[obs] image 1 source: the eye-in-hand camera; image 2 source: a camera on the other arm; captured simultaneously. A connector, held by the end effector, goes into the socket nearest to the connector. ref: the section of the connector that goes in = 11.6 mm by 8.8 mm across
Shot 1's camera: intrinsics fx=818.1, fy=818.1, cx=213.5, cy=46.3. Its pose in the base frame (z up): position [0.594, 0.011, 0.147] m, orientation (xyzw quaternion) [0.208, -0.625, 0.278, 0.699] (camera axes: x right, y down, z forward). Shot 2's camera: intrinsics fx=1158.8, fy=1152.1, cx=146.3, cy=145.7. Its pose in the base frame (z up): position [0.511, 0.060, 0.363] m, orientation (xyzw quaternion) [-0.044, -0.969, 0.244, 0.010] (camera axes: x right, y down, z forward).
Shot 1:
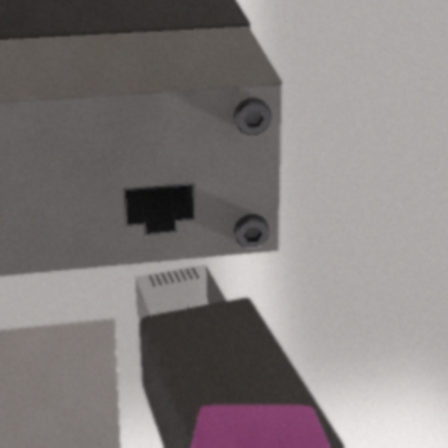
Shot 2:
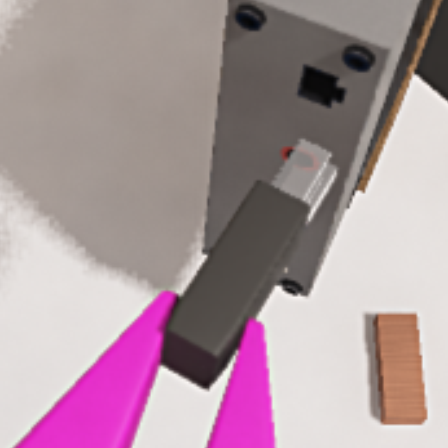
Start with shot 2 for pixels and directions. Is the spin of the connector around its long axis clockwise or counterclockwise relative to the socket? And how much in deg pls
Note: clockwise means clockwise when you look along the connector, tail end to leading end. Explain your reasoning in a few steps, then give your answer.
Across its leading end, its midline runs from x=291, y=151 to x=330, y=171
Matched to the socket, that would run from x=291, y=151 to x=330, y=171
So it's rolled about 0°
So: 0°
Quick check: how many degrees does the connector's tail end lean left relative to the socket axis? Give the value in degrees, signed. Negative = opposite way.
6
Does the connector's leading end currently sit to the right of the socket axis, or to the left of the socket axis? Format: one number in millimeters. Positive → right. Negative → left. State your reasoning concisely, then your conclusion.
Leading end at x=311, y=161, socket at x=317, y=86
Gap along the axis ≈ 17.3 mm
Pushed straight in, it lands at x=341, y=95
Its miss has a component of 25.2 px right
Scale that way ≈ 4.82 px/mm
Offset = 25.2 / 4.82 = 5.2 mm
So: 5.2
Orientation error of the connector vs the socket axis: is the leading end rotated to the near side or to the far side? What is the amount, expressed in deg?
far side, 8°
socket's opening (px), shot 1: x=160, y=204
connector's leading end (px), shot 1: x=171, y=288
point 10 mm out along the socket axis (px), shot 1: x=165, y=235
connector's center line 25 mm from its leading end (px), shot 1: x=217, y=383
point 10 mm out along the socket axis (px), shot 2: x=300, y=124
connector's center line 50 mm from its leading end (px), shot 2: x=192, y=352
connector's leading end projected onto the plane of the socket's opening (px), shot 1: x=162, y=230
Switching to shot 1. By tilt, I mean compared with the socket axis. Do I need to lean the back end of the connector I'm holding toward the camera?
No.
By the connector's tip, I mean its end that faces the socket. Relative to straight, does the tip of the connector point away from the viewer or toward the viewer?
away
